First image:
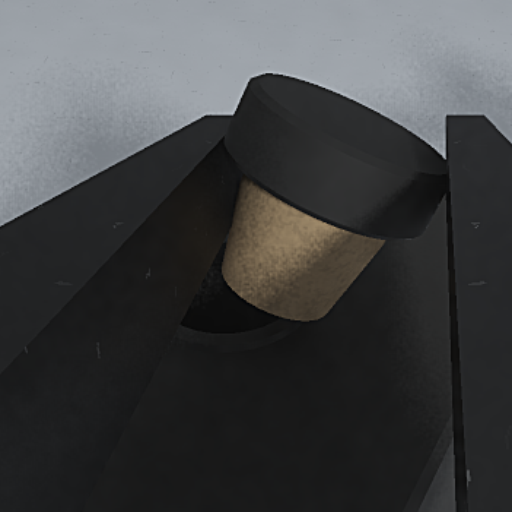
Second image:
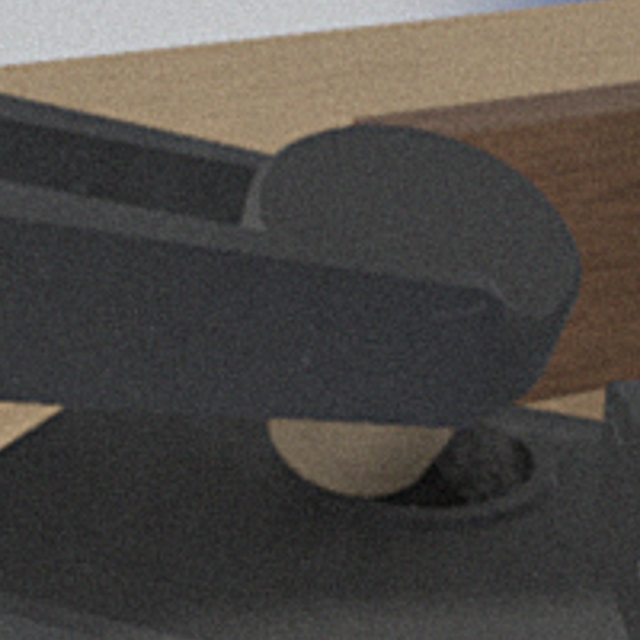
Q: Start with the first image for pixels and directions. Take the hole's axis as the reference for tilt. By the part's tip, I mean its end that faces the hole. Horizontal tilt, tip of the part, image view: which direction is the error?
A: Left
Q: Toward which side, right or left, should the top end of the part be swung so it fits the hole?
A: left
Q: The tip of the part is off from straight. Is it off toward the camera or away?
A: toward
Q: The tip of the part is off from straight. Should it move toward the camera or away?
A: away
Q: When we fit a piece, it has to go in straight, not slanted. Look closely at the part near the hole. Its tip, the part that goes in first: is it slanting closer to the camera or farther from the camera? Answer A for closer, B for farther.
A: A
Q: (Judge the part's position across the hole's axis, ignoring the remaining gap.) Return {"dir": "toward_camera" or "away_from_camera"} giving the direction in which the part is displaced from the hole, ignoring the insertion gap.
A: {"dir": "toward_camera"}
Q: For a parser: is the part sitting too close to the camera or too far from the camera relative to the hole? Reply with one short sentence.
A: It is too close to the camera.
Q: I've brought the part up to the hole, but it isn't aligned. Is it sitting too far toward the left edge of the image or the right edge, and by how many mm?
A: The right edge, 7 mm
